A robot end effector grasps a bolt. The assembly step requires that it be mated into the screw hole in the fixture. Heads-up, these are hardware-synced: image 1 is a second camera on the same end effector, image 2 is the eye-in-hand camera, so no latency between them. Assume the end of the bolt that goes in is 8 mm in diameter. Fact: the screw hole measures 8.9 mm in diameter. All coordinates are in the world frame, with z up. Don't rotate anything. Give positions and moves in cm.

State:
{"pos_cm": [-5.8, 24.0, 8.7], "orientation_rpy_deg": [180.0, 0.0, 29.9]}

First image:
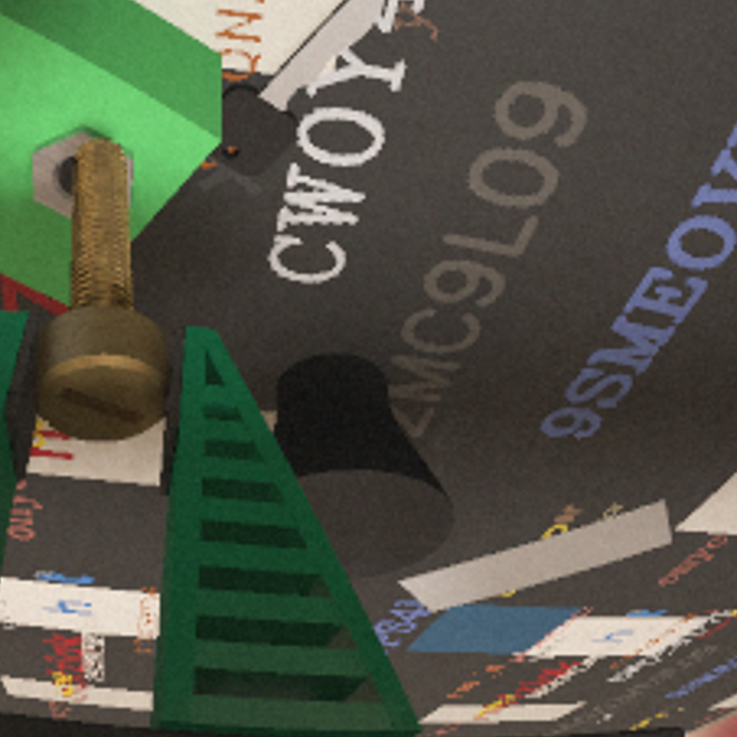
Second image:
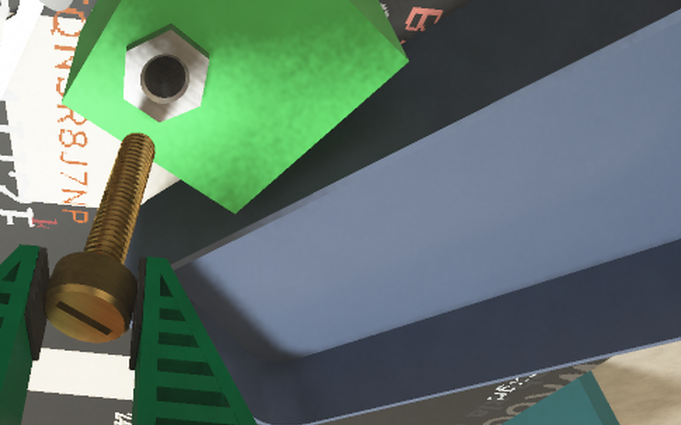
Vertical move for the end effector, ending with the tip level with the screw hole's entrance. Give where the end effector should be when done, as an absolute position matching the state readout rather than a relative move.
[-5.8, 24.0, 7.8]
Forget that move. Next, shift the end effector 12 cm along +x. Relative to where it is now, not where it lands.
[12.0, 0.0, 0.0]
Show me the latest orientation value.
[180.0, 0.0, 29.9]
